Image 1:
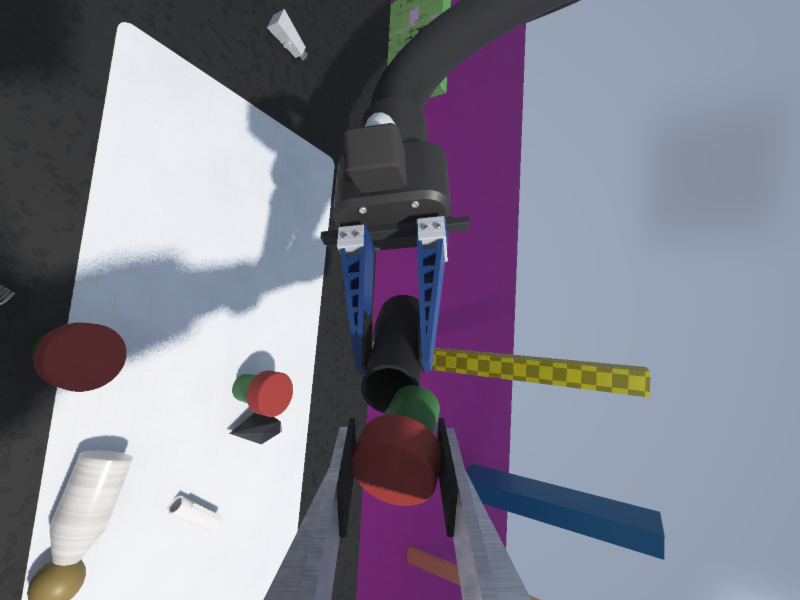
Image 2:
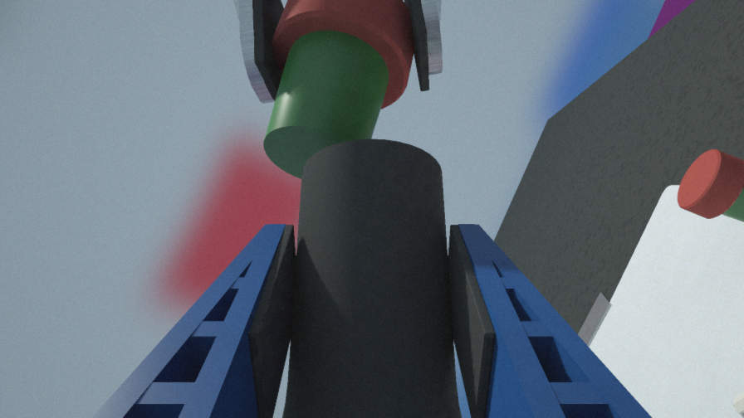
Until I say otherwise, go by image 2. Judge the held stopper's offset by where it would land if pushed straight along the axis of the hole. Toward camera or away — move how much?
5.0 mm toward the camera.
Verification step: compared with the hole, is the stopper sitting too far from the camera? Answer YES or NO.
YES
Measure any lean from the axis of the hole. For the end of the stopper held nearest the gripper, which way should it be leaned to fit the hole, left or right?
left
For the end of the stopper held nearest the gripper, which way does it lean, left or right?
right
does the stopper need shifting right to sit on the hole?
yes
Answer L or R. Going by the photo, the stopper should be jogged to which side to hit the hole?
R
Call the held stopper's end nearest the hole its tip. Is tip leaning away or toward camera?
toward
